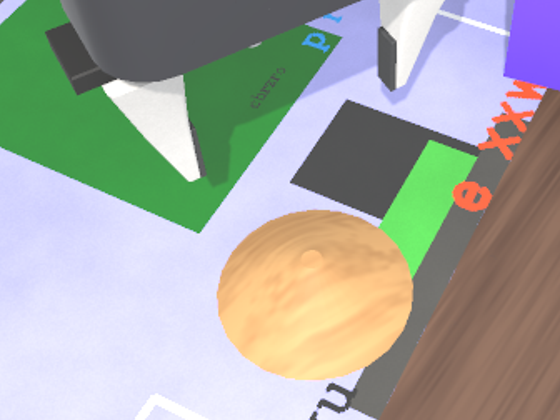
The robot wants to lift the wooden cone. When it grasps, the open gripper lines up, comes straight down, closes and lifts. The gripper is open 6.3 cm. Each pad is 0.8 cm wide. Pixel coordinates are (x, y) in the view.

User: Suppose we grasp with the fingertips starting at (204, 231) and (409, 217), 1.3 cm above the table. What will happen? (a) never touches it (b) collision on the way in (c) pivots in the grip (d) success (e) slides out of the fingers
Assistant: a
